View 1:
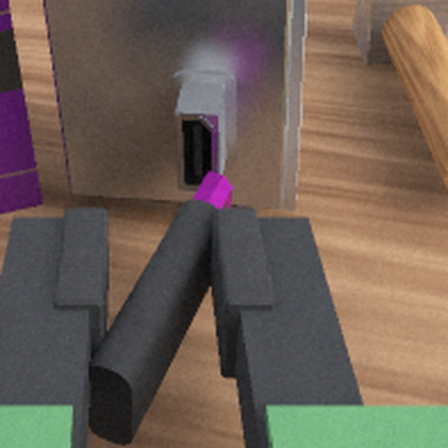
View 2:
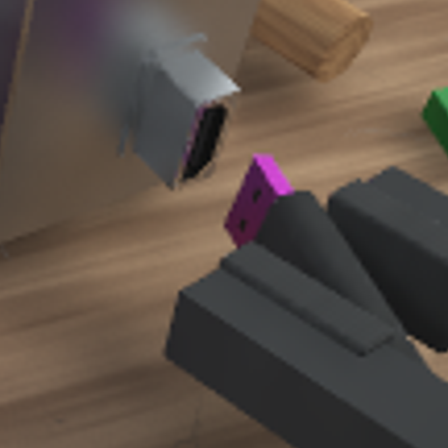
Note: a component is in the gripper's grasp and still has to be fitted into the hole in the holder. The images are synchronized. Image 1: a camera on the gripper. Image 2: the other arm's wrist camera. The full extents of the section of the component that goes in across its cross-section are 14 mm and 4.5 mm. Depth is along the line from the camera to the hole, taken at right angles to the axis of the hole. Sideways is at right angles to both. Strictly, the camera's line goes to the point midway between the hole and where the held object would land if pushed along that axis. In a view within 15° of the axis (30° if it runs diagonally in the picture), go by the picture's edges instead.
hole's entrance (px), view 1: (197, 153)
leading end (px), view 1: (219, 204)
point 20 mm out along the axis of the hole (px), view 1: (180, 226)
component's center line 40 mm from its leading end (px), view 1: (128, 370)
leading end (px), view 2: (250, 188)
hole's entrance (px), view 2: (205, 141)
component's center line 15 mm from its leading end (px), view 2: (295, 259)
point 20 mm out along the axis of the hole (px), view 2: (290, 227)
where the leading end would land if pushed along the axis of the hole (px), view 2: (221, 159)
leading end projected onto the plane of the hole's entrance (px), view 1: (224, 179)
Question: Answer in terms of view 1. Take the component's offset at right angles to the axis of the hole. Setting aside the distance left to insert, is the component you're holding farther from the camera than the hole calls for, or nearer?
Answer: Farther
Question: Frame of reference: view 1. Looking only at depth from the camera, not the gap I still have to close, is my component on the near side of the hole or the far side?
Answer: It's on the far side.
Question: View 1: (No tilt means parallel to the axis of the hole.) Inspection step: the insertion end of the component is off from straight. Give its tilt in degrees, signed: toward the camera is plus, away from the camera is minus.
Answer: 2°
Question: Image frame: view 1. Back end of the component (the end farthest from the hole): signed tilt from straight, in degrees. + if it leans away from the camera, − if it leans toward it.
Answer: 2°
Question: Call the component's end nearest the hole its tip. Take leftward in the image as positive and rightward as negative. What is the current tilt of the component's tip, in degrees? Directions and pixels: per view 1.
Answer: -12°
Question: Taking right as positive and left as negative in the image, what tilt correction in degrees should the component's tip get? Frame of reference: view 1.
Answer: -12°
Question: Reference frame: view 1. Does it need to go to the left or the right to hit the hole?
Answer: left
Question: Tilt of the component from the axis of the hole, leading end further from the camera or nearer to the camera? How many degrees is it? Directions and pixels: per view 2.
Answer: further, 8°
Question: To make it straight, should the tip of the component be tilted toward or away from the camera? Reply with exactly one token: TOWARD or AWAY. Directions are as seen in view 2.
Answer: TOWARD
